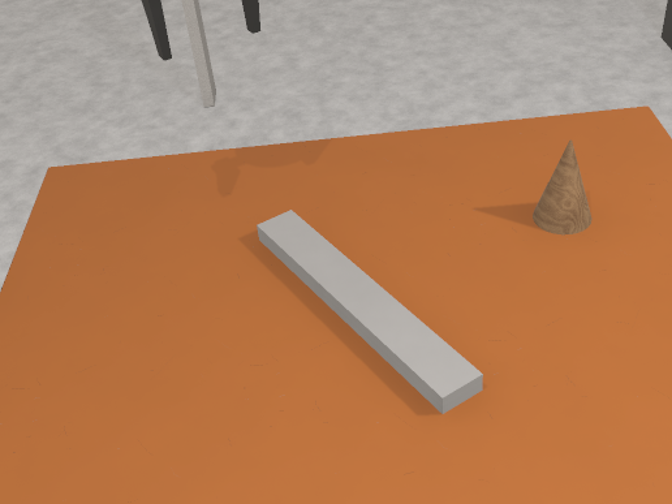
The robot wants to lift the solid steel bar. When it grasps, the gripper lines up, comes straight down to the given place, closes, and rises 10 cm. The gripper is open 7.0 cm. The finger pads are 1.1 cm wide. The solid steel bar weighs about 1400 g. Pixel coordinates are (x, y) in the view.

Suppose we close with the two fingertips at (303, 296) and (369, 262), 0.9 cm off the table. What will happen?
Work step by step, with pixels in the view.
Way in: clear.
The fingers overlap it by 0.9 cm from their tips.
Width at the pads: 3.8 cm
Once gripped, the pads press on it head-on.
Weight: about 1400 g
Center of mass: (357, 298), 3.2 cm horizontally from the middle of where it's gripped
That's more twist than the pads can resist.
Answer: It swings in the fingers, since they grip too far from its center of mass.
